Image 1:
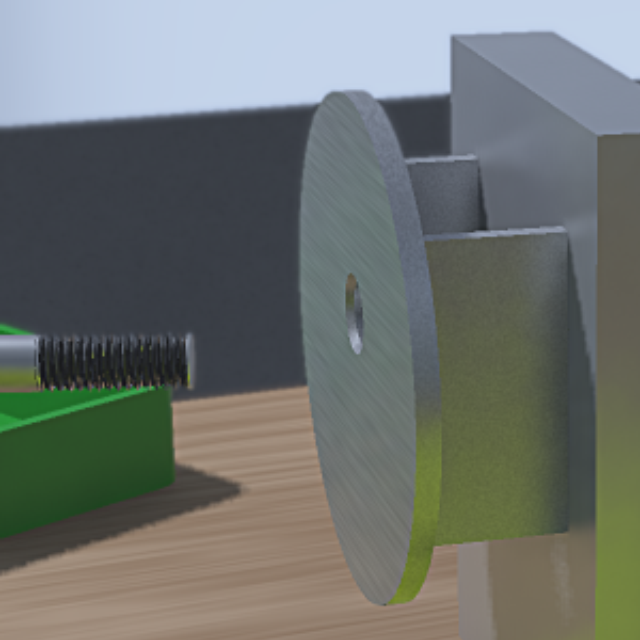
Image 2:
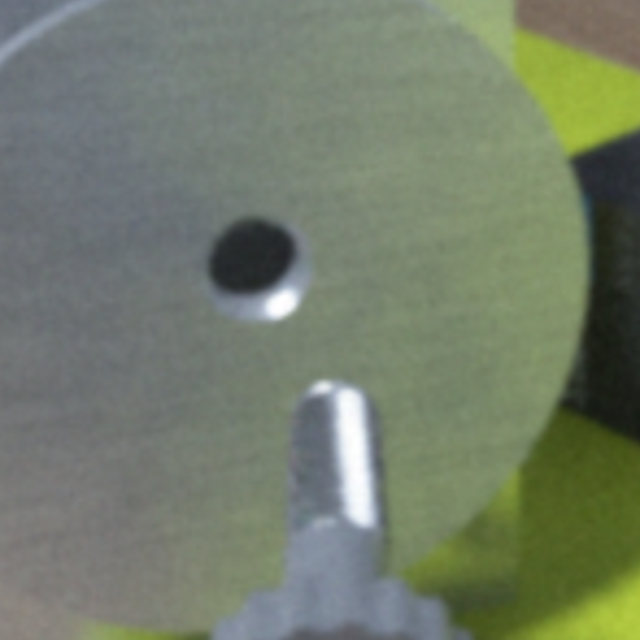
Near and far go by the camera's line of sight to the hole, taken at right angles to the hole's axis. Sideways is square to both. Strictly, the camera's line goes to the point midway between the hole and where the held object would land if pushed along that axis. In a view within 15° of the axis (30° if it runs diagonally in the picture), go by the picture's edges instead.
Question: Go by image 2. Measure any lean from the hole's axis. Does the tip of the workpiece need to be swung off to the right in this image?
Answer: No.
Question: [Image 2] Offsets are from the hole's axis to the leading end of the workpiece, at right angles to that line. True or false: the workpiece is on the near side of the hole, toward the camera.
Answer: False
